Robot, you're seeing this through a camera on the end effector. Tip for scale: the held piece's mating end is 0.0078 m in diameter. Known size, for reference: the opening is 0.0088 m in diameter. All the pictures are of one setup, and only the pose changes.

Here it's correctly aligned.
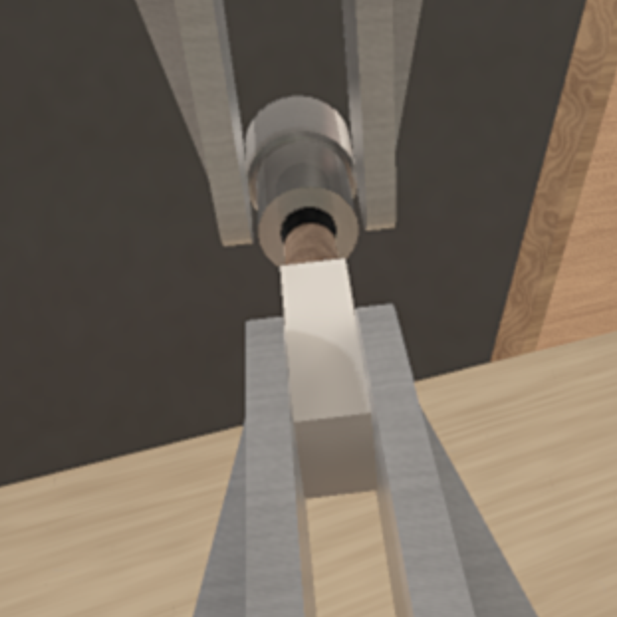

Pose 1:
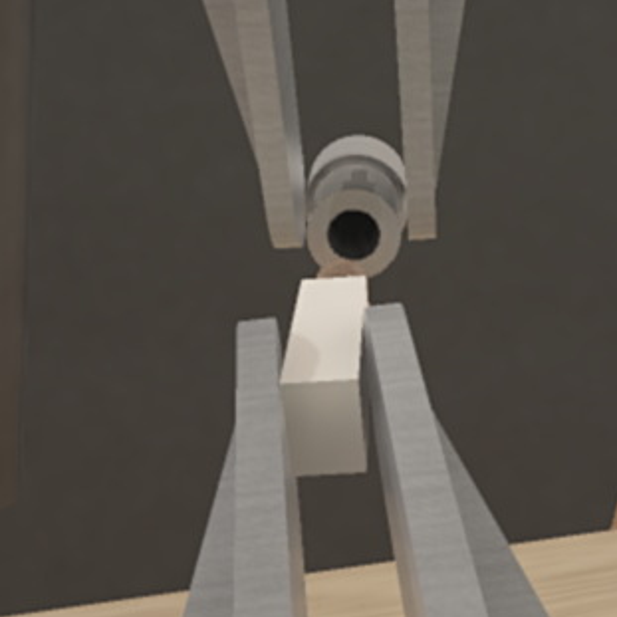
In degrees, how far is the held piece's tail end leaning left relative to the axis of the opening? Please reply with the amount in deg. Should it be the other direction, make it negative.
0.2
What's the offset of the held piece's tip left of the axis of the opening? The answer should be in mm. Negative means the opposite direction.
1.1
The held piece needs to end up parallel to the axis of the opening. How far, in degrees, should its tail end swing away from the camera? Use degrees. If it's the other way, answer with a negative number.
0.3
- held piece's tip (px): [341, 282]
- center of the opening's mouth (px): [353, 235]
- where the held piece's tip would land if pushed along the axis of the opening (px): [345, 255]
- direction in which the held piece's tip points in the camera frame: [0.04, -0.43, 0.90]
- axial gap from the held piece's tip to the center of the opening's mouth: 12.9 mm

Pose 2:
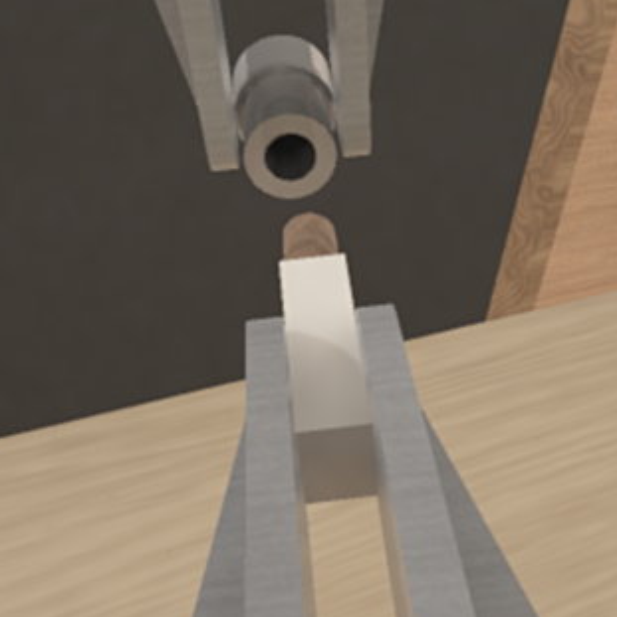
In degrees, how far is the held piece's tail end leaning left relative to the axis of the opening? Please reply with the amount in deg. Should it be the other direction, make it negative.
-0.1
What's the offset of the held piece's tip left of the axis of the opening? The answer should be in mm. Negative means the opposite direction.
-1.4
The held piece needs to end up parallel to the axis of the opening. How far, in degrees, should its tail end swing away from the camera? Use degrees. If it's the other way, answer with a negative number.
-2.9
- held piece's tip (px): [308, 234]
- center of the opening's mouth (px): [290, 157]
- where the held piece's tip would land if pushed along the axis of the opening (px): [299, 160]
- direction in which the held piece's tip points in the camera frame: [-0.10, -0.65, 0.75]
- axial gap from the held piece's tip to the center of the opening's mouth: 24.6 mm
